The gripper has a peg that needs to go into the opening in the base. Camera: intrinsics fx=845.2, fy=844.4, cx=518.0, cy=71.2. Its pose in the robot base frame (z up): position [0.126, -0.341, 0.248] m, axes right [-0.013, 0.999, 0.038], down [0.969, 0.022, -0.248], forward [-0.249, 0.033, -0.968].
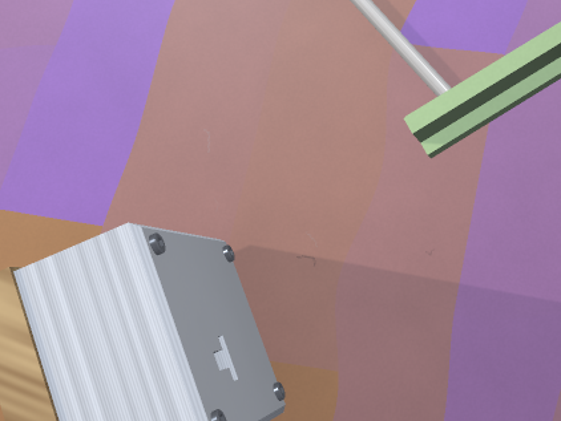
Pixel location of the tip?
(413, 132)
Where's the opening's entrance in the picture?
(223, 359)
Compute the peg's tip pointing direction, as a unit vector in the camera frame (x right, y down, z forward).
[-0.85, 0.52, -0.08]
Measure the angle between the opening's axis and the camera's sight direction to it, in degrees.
73.5
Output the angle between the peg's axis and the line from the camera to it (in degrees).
86.3
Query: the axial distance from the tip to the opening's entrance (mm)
60
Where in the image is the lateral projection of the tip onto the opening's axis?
(464, 249)
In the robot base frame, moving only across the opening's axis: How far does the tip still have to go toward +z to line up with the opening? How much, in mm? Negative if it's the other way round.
-25
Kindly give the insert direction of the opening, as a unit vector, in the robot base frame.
[0.43, -0.90, 0.00]
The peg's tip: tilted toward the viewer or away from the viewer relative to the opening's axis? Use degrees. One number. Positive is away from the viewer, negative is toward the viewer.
4.1
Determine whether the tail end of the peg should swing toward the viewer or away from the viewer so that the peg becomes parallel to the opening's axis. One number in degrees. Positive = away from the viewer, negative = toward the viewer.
4.1
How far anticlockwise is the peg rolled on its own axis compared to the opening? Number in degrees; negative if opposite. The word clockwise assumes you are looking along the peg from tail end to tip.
-10.1
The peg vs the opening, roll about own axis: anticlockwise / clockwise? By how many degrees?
10.1 degrees clockwise
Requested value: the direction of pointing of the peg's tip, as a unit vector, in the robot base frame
[0.54, -0.84, -0.09]
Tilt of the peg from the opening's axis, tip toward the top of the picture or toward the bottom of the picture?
Down
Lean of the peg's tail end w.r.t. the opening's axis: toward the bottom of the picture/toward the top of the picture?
Up
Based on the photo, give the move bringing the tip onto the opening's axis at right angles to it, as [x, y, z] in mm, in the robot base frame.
[23.1, 10.9, -25.4]
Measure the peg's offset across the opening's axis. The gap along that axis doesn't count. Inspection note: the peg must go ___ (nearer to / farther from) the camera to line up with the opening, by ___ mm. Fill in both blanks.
Farther from, 22 mm
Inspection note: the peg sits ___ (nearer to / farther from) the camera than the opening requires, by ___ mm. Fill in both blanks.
Nearer to, 22 mm
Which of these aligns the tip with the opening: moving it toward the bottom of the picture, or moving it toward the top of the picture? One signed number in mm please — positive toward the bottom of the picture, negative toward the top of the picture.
28
